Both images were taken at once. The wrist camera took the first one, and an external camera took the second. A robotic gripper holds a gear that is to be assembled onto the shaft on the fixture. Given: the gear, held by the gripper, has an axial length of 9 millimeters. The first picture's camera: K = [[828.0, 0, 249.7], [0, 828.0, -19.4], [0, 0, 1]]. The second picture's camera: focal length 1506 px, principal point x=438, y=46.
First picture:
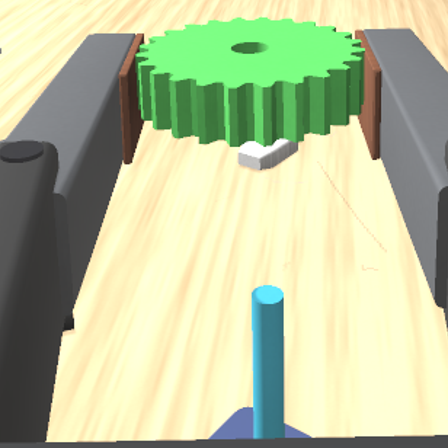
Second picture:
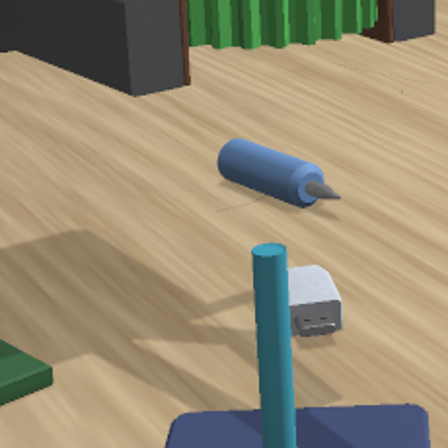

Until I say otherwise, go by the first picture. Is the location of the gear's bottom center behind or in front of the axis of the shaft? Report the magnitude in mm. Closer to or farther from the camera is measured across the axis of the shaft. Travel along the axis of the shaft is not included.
2.2 mm in front
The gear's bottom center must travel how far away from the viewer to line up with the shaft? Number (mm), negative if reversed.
2.2
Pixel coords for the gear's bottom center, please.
x=251, y=99
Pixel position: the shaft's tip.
x=267, y=294
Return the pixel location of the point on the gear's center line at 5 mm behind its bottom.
x=250, y=70
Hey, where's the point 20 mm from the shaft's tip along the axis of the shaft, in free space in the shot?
x=266, y=188
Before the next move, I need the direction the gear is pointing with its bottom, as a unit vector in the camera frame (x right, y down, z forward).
[0.03, 0.97, 0.23]
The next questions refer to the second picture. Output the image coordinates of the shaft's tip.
x=269, y=249
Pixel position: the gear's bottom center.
x=262, y=21
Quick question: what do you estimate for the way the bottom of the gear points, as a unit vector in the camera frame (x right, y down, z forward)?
[0.01, 0.97, 0.24]
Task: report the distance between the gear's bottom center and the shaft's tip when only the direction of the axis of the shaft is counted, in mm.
36.6
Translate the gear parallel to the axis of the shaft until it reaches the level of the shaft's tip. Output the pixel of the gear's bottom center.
x=273, y=242
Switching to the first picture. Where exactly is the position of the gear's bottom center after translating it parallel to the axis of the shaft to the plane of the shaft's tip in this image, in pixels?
x=254, y=302
